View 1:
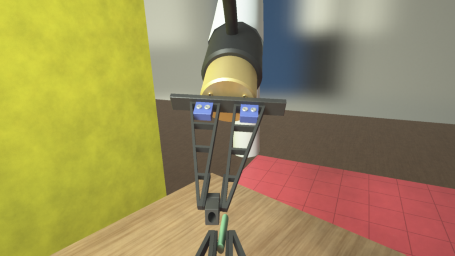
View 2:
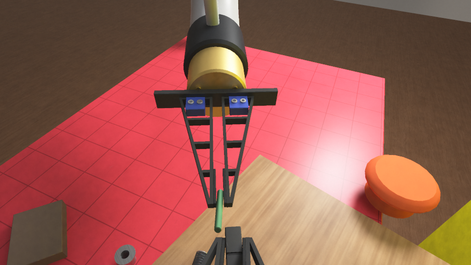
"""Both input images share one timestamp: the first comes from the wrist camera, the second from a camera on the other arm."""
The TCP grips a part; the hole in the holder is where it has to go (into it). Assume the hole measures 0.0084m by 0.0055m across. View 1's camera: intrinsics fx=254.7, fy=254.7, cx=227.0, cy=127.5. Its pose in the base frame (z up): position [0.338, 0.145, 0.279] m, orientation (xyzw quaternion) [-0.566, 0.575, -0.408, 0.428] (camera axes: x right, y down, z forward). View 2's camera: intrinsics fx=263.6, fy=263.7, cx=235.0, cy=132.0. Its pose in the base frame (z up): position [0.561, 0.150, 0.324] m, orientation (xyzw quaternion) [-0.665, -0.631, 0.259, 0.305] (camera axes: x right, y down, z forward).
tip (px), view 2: (217, 230)
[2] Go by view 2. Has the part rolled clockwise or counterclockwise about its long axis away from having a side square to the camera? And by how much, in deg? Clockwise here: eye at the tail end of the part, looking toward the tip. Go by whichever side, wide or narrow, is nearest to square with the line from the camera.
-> Unclear from this view: somewhere between 25.0° clockwise and 14.0° counterclockwise. A closer look or another angle would help.
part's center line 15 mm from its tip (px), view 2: (219, 208)
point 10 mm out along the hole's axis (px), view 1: (210, 226)
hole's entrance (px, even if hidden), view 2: (232, 230)
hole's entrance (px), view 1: (211, 217)
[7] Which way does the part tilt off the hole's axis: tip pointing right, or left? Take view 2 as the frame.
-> left
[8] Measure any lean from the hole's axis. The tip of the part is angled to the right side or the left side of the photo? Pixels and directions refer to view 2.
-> It is angled to the left side.
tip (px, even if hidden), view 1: (225, 218)
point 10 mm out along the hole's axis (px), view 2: (231, 215)
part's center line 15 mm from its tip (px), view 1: (222, 233)
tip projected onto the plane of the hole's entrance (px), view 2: (217, 231)
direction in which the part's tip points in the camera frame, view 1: [0.10, -0.30, 0.95]
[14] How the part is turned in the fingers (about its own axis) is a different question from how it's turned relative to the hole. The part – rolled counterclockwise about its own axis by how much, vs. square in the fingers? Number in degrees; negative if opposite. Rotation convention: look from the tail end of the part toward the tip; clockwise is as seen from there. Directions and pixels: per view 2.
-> 0.1
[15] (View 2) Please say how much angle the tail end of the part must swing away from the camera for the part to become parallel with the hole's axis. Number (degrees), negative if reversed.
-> -3.4
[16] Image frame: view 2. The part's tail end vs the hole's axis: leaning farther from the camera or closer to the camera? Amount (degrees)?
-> 3.4° farther
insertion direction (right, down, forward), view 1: [0.01, -0.24, 0.97]
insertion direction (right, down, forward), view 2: [0.07, 0.72, -0.69]
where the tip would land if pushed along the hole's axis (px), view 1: (225, 217)
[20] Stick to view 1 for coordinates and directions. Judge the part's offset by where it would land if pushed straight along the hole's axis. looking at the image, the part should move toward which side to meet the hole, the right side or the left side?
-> the left side
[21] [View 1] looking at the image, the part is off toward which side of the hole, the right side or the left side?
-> the right side
